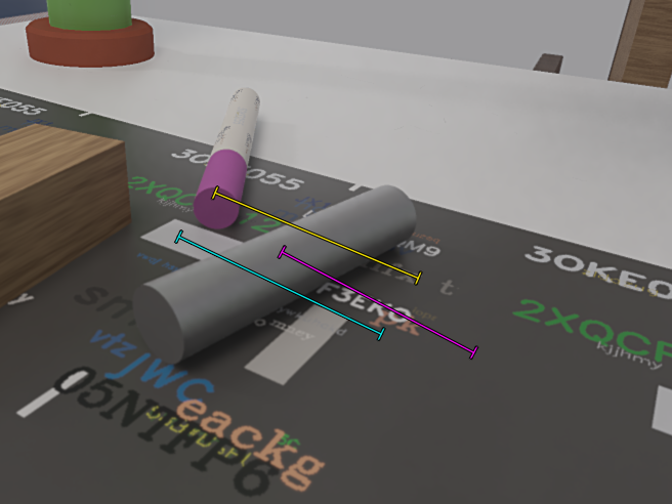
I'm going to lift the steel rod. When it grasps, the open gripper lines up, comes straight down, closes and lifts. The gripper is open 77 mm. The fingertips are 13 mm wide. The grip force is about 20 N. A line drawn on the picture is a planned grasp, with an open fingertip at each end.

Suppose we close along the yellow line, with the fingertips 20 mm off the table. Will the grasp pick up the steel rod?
No.
